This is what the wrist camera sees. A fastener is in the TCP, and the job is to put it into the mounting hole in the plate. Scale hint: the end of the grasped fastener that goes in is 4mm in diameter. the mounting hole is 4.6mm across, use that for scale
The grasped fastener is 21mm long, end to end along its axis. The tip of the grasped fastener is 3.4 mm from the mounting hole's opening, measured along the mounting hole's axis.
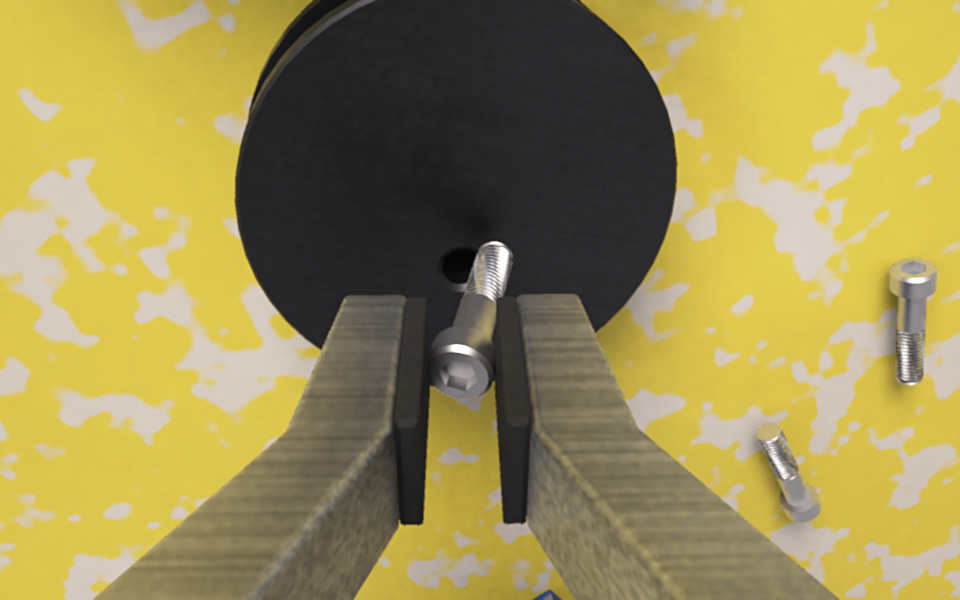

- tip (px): (495, 256)
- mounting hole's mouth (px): (462, 269)
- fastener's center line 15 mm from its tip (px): (469, 338)
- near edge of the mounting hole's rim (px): (457, 252)
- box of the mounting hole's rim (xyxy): [442, 251, 482, 286]
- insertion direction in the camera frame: [-0.15, -0.51, 0.85]
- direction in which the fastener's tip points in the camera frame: [0.18, -0.56, 0.81]
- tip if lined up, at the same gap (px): (466, 284)
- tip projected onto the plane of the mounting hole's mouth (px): (490, 242)
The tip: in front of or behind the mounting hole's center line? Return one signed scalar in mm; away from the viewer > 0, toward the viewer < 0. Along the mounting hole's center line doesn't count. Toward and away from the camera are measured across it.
-2.3
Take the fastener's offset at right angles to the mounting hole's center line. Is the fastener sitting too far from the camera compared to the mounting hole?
No
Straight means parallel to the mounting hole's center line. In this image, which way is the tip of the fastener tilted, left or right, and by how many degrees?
Right, 19 degrees
